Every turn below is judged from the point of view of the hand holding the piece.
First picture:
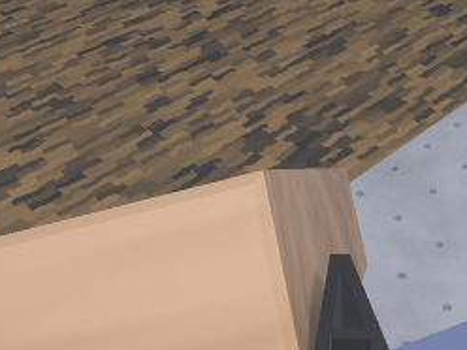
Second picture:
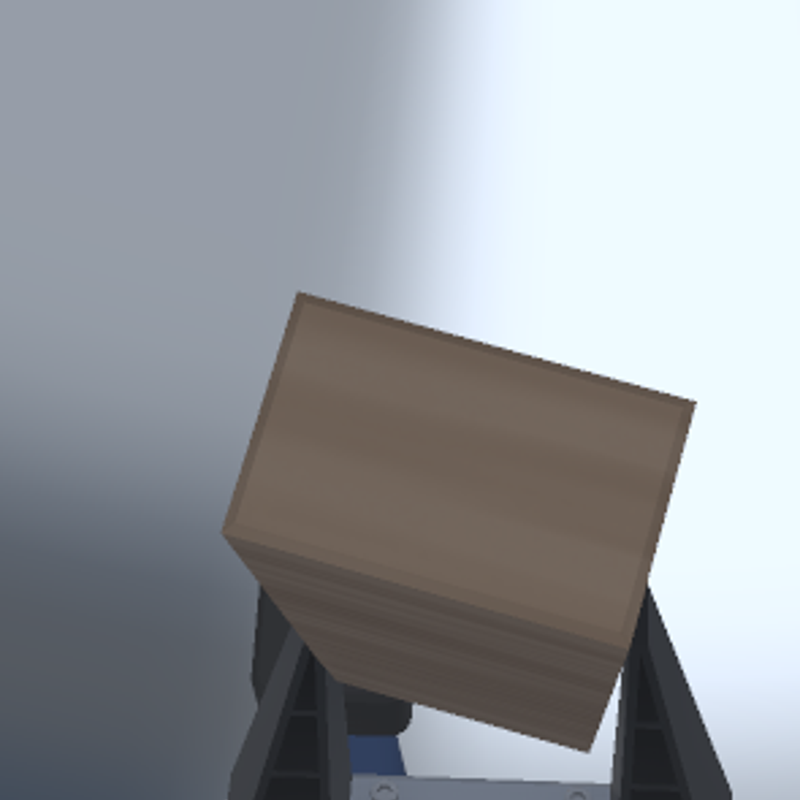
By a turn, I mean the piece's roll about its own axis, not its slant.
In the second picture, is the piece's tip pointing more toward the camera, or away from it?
toward
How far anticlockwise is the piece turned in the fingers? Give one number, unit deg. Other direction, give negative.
14
